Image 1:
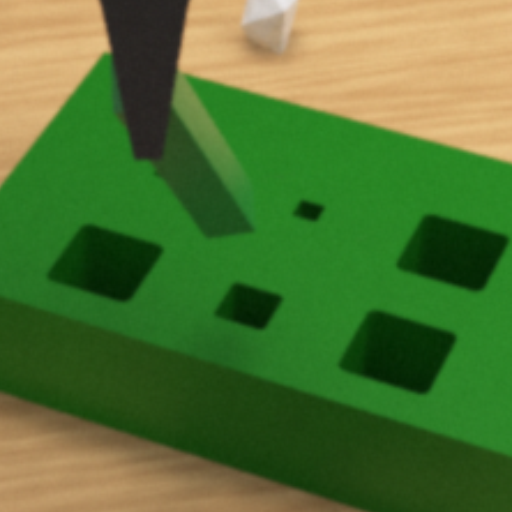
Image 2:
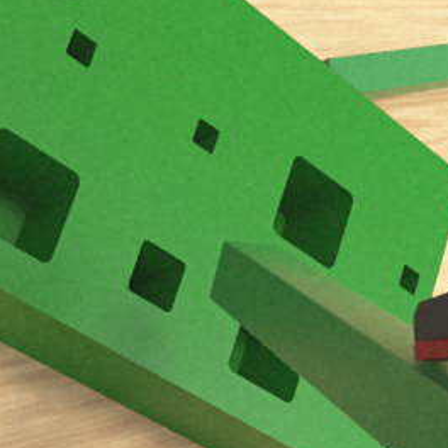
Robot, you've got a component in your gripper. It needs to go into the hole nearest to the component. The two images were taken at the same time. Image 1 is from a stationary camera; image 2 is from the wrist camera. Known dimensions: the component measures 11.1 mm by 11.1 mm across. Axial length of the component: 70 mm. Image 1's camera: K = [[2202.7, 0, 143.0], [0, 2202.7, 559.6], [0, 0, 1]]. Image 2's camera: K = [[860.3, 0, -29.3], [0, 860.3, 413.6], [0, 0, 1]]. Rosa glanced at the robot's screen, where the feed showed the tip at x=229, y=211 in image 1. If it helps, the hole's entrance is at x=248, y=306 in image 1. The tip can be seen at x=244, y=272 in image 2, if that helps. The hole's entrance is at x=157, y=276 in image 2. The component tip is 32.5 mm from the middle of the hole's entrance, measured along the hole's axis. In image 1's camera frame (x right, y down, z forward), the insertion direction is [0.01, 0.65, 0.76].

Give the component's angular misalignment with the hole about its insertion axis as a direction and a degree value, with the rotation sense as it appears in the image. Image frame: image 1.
anticlockwise 24 deg
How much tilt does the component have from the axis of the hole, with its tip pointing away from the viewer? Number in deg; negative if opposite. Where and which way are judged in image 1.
+29
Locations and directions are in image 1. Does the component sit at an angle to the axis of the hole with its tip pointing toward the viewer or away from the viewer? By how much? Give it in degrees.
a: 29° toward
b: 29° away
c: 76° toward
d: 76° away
b
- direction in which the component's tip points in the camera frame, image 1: [0.27, 0.20, 0.94]
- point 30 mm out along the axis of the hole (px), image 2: x=254, y=249
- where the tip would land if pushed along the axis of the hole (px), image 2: x=139, y=298
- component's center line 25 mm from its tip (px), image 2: x=309, y=320
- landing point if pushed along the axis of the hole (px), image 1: x=226, y=321
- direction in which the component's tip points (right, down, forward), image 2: [-0.14, -0.45, 0.88]
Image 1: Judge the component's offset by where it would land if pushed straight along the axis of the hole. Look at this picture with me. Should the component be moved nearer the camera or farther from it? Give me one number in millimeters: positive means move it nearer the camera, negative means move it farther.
-5.3 mm
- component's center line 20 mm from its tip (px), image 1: x=206, y=177
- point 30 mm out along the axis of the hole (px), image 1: x=251, y=204
